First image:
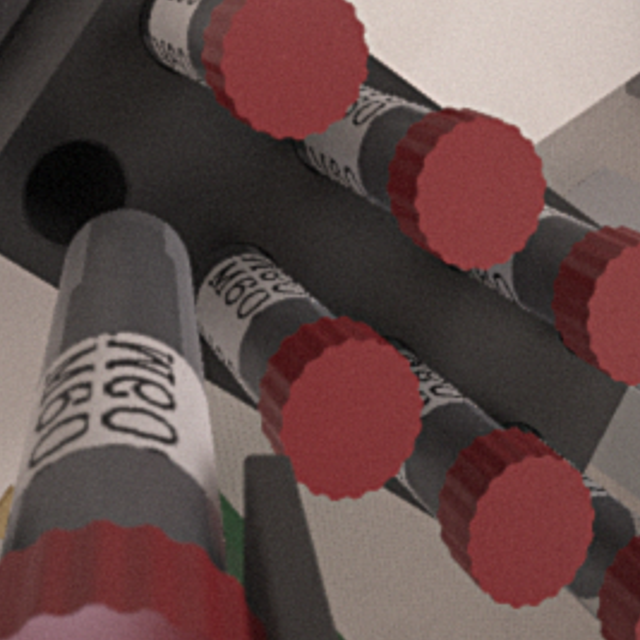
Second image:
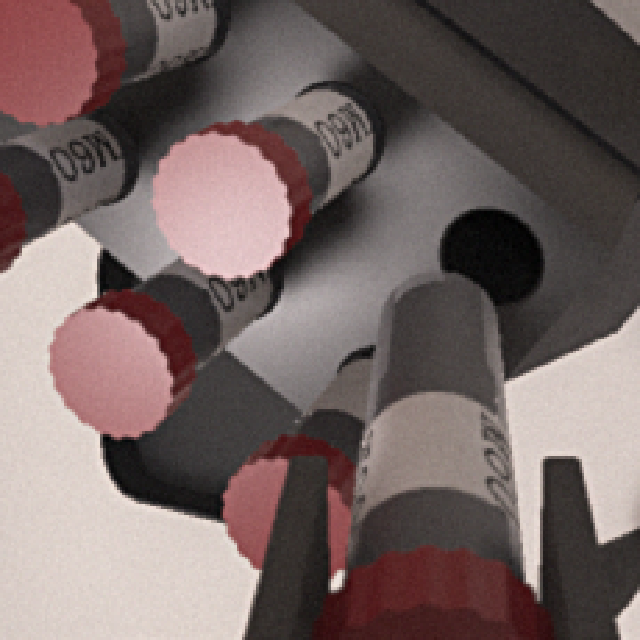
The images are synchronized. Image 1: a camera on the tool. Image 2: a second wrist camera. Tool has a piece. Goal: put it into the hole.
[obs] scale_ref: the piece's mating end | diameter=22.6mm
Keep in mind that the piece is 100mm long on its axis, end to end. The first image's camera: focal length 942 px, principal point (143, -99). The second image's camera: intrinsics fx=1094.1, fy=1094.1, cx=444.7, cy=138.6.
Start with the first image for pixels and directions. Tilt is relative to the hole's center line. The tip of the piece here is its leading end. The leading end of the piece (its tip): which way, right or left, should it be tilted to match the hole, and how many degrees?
Left, 16.5°
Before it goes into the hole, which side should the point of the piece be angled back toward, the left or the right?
It should be angled back toward the left.
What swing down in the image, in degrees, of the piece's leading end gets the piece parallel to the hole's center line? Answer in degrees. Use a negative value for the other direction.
0.4
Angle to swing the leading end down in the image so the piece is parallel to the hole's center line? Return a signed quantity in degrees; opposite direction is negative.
0.4
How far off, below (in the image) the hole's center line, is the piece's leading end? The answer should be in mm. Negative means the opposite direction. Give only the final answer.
1.8
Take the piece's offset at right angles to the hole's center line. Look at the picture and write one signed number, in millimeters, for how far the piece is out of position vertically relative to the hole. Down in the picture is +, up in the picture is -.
+1.8 mm
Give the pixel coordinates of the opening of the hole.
(77, 194)
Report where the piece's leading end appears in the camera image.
(127, 270)
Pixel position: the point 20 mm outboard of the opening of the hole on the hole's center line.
(98, 223)
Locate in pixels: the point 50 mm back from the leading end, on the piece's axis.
(120, 424)
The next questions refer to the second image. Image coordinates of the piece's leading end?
(438, 324)
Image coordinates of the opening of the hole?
(491, 259)
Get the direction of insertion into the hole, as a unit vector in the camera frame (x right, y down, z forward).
[0.28, -0.25, 0.93]
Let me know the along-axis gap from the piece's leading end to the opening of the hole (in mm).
40.7 mm
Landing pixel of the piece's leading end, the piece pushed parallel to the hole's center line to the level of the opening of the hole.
(490, 252)
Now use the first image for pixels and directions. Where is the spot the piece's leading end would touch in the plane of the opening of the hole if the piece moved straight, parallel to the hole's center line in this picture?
(77, 202)
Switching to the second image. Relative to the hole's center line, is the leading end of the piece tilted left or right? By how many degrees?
left, 16.5°
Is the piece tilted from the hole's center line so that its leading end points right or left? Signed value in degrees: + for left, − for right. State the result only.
16.5
